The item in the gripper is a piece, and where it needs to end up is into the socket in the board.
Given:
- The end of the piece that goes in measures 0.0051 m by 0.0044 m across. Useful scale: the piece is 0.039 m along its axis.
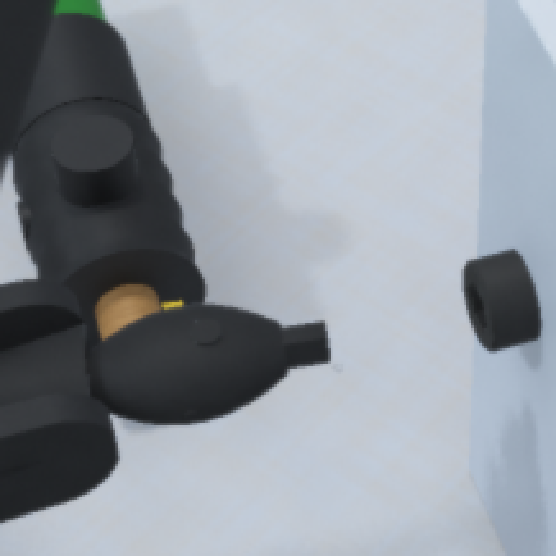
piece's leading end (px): (327, 341)
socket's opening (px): (477, 307)
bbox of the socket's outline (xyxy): [468, 284, 485, 330]
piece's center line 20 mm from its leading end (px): (147, 370)
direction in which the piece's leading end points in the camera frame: [0.97, -0.12, 0.20]
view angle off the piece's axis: 86 degrees
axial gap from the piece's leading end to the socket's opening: 19 mm
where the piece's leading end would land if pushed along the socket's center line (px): (484, 298)
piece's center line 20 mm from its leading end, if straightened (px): (151, 390)

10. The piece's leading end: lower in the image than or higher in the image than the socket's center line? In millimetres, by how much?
1 mm higher

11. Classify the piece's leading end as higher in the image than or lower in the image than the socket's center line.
higher

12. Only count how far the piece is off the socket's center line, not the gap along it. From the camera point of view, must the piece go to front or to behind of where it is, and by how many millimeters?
To behind, 4 mm

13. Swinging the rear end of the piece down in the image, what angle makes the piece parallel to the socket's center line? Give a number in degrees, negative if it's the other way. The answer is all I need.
6

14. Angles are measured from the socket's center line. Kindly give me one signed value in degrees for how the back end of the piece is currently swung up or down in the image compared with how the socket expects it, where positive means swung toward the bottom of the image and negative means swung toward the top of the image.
-6°

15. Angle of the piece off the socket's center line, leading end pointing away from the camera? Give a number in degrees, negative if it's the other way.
-6

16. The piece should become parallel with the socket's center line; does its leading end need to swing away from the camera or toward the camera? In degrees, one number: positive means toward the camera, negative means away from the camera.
-6
